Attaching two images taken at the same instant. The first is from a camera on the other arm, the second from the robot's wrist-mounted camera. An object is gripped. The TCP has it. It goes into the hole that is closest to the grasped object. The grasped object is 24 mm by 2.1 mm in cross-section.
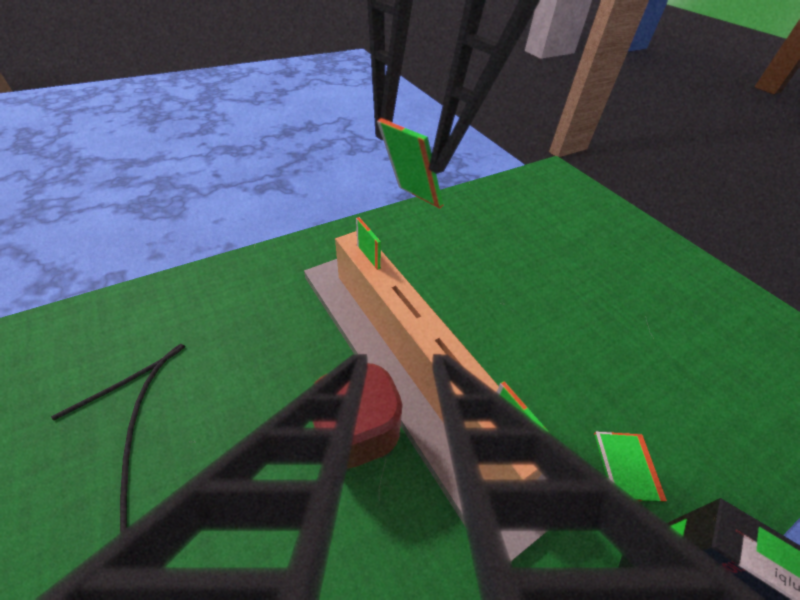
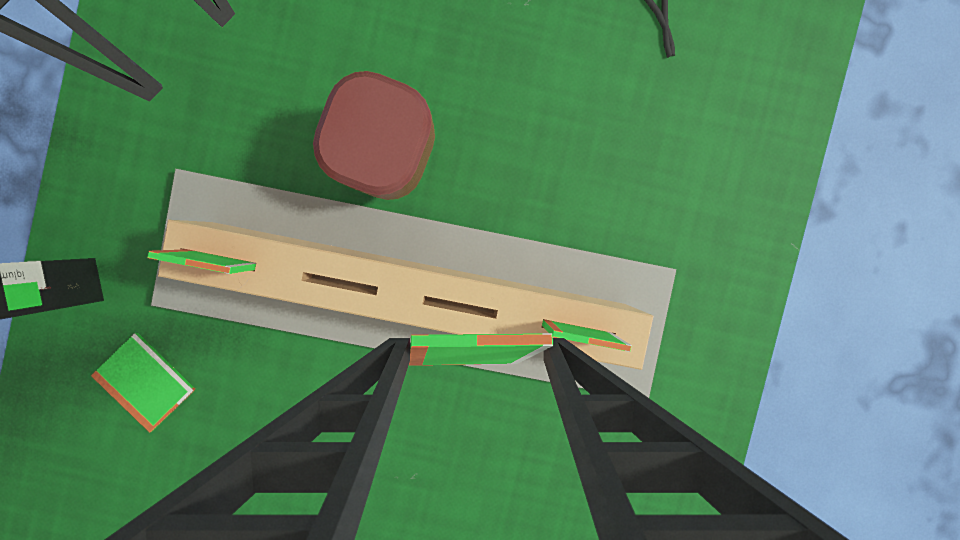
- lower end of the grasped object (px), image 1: (420, 196)
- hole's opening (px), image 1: (405, 301)
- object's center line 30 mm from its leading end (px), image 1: (402, 133)
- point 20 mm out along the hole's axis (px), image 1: (408, 273)
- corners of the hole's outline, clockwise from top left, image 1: (391, 287), (395, 285), (421, 316), (416, 318)
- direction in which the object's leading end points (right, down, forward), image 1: [0.25, 0.53, 0.81]
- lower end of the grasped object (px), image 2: (463, 360)
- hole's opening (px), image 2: (460, 307)
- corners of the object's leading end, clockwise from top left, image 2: (408, 356), (516, 354), (517, 364), (408, 365)
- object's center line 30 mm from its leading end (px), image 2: (481, 341)
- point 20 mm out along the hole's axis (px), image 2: (460, 315)
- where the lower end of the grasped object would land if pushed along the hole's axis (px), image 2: (462, 319)
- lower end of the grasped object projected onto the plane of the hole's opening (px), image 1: (410, 296)
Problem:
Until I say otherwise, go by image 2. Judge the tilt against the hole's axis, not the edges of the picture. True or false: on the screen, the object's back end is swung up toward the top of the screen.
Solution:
True
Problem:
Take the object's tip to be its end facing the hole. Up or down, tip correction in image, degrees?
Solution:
Up 18.2°
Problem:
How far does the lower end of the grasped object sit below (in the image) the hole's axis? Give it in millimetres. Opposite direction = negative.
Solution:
4.0
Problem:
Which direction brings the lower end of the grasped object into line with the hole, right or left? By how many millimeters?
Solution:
left, 0.7 mm
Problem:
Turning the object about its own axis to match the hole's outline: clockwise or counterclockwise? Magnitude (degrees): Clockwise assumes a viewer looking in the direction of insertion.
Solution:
clockwise, 11.5°
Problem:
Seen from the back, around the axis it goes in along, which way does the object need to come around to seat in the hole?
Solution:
Clockwise
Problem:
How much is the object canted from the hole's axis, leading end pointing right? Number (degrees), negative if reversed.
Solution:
-5.6
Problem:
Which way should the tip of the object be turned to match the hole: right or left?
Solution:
Right
